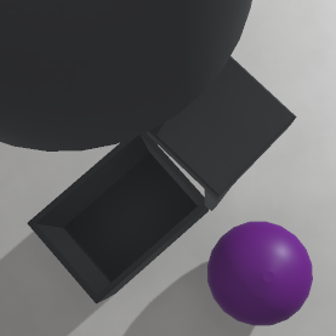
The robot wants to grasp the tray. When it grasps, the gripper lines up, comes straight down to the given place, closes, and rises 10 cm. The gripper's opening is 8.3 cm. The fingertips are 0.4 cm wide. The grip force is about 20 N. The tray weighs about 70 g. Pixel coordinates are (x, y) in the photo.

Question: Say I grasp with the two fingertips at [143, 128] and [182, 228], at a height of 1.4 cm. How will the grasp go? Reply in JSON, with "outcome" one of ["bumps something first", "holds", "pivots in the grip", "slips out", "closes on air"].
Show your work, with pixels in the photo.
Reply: Way in: a finger hits the tray at [183, 224].
Answer: {"outcome": "bumps something first"}
